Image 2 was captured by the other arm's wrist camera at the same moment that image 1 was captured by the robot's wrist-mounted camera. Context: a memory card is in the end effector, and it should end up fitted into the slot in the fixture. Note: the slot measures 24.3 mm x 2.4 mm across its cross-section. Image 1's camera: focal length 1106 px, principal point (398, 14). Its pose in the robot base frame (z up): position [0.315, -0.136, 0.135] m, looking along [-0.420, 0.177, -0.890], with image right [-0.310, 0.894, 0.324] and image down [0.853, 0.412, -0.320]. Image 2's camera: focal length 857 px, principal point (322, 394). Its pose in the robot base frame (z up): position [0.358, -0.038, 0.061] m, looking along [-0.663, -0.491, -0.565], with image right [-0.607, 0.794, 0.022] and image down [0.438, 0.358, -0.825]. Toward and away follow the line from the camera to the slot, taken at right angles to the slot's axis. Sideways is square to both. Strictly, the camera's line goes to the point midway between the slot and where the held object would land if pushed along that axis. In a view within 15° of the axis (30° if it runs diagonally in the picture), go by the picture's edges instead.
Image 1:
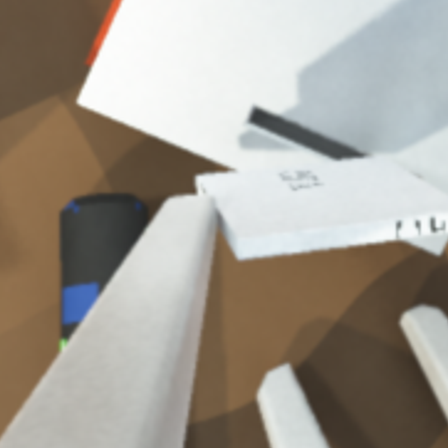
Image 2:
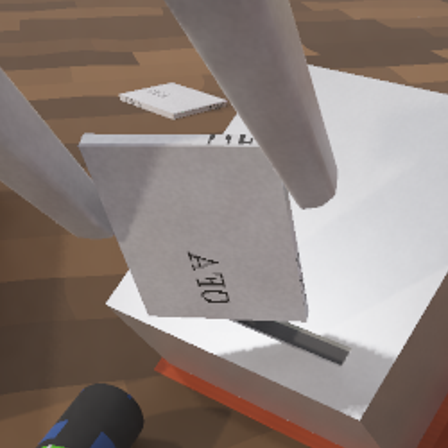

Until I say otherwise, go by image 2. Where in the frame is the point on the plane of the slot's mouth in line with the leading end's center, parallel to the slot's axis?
(245, 334)
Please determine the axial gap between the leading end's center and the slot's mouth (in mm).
6.3 mm
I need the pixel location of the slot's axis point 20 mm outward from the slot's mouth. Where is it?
(222, 257)
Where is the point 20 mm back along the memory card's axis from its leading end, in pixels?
(198, 214)
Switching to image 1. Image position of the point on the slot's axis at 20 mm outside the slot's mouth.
(339, 213)
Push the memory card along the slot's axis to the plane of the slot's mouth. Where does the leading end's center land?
(292, 155)
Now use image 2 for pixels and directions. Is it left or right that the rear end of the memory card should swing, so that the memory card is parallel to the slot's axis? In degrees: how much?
left, 16 degrees
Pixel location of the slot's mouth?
(279, 330)
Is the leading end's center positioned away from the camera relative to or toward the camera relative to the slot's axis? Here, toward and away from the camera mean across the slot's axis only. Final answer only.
away
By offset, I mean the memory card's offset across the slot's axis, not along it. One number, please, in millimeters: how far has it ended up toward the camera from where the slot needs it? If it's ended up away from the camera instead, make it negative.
-3.4 mm
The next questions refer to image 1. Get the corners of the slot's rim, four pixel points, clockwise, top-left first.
(254, 107), (420, 179), (412, 194), (247, 123)
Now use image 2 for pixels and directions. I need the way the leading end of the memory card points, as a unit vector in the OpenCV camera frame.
[0.10, 0.57, 0.82]
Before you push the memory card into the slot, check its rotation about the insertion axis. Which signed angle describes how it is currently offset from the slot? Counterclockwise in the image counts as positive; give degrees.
+27°
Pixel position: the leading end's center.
(228, 314)
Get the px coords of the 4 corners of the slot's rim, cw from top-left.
(224, 299), (348, 350), (339, 364), (216, 311)
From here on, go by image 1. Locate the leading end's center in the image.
(292, 173)
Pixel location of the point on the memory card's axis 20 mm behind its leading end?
(329, 207)
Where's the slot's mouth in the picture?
(334, 151)
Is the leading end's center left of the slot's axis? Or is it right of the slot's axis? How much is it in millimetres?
left, 5.6 mm
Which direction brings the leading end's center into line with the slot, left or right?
right
